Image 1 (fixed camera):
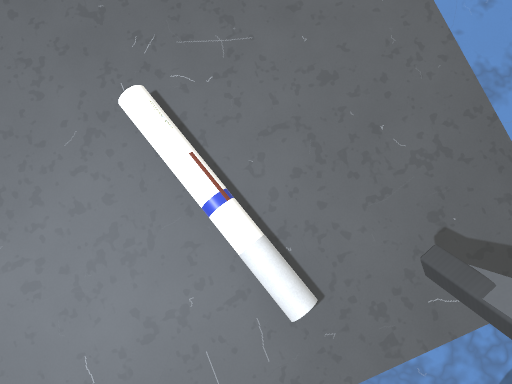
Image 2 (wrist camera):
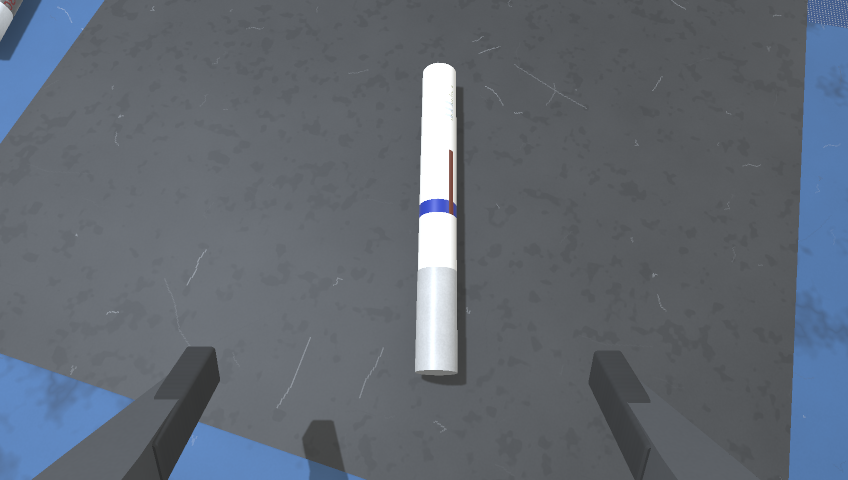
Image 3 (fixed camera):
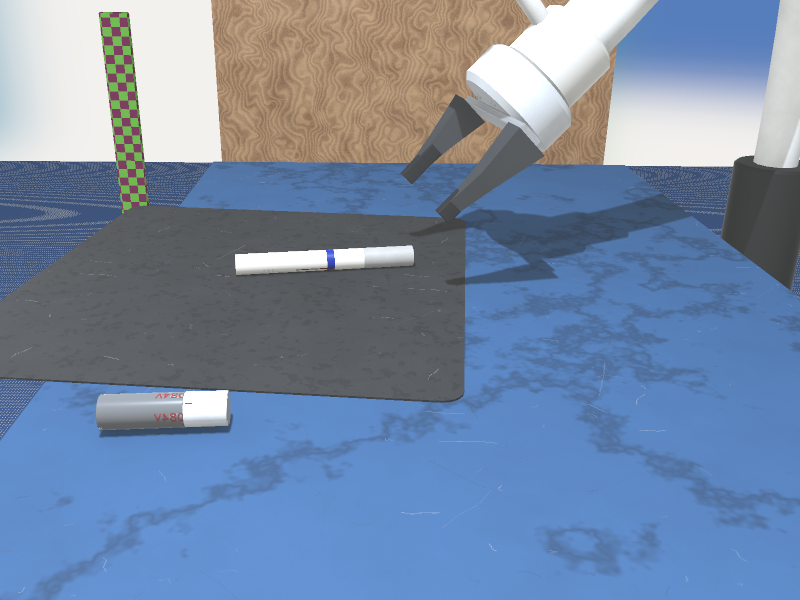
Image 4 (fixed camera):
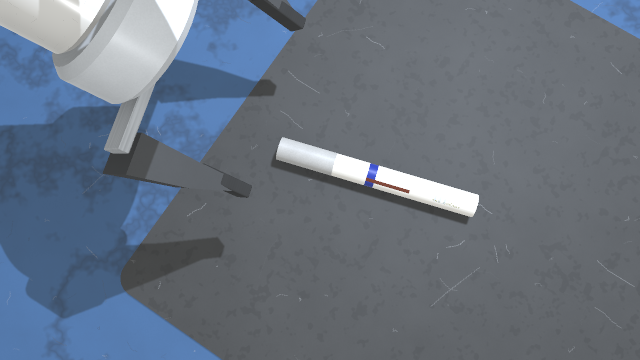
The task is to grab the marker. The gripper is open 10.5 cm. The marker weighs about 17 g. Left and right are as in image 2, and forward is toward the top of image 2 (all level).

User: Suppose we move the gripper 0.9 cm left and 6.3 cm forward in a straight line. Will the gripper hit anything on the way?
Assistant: No.
